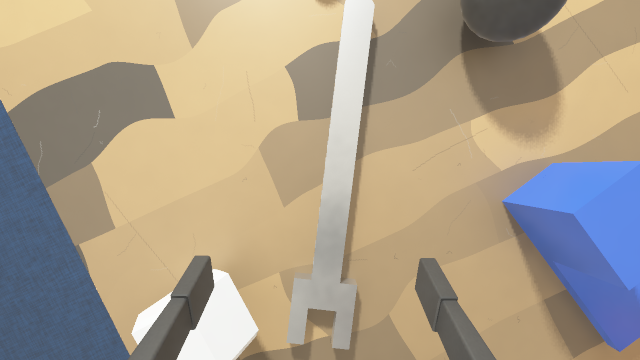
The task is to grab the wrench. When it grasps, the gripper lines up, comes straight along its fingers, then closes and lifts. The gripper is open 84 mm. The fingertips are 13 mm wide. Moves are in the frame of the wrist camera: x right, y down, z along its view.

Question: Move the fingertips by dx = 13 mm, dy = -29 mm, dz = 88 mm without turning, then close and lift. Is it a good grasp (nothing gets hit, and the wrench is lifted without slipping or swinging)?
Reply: Yes

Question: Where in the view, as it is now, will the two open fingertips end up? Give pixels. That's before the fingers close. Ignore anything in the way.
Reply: (276, 191) and (395, 193)
